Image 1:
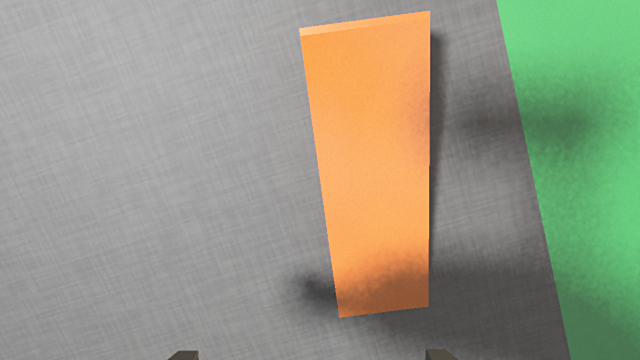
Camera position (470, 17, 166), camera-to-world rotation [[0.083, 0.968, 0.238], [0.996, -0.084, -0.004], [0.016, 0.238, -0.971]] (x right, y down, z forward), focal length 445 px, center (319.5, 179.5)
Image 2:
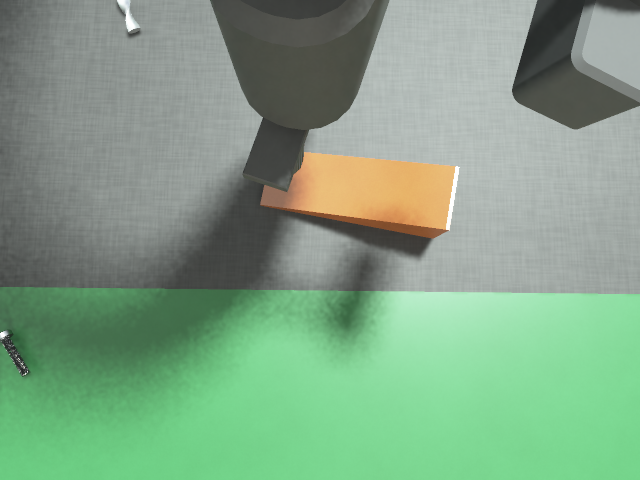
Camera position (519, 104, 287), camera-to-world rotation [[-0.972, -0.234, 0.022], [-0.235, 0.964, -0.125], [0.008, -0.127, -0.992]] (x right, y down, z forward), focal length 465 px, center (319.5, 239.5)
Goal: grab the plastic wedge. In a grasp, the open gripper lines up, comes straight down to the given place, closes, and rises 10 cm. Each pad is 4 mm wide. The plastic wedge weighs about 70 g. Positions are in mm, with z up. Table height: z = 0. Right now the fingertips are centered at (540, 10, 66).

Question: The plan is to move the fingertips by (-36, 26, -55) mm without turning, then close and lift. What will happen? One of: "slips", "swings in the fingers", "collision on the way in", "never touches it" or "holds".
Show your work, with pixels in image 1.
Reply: Open fingertips: (293, 165) and (456, 165)
Their height above the table: 11 mm
Way in: clear.
The fingers overlap it by 12 mm from their tips.
Width at the pads: 36 mm
Once gripped, the pads press on it about 10° from head-on.
Weight: about 70 g
Center of mass: (368, 145), 7 mm horizontally from the middle of where it's gripped
The pads can hold that.
Answer: holds

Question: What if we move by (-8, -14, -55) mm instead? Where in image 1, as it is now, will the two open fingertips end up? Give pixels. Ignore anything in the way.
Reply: (195, 247) and (351, 247)

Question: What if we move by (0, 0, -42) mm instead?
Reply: (228, 281) and (395, 280)
